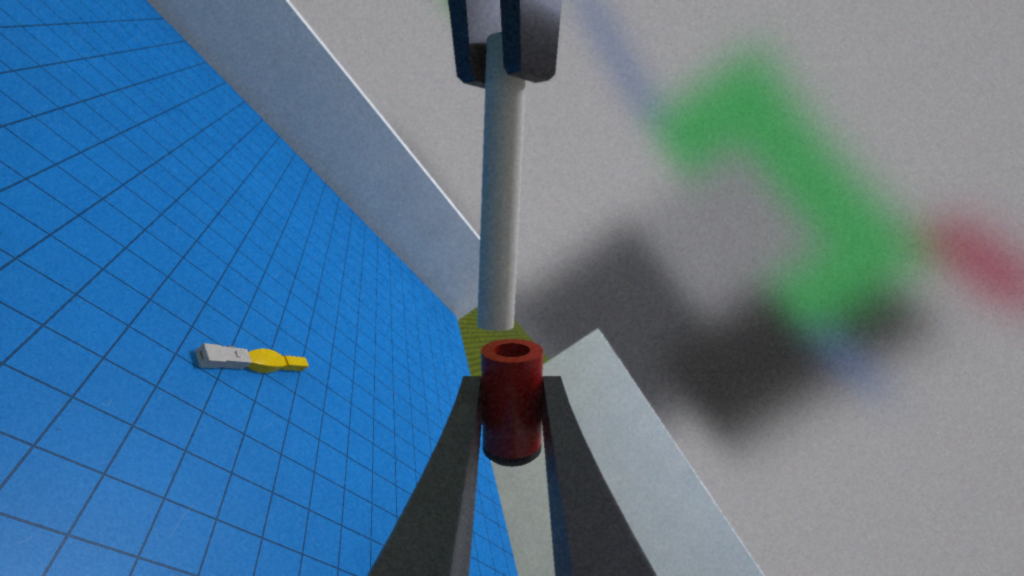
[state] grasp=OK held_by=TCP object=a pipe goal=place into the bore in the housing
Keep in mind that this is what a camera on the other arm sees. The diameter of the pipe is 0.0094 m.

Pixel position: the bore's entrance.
(511, 349)
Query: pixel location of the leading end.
(495, 325)
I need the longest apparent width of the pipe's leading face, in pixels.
36 px
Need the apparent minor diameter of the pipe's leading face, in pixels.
10 px
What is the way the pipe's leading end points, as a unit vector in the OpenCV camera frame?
[-0.05, 0.98, 0.19]
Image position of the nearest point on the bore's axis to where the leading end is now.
(511, 325)
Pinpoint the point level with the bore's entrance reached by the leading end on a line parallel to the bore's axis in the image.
(495, 349)
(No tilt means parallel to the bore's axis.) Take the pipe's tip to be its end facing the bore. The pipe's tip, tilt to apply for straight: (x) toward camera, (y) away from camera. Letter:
y
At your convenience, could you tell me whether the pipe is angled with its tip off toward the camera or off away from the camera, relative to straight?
Toward
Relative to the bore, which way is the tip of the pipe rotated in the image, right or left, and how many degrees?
Left, 3 degrees
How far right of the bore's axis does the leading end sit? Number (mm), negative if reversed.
-4
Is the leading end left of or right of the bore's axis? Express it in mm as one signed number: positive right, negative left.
-4
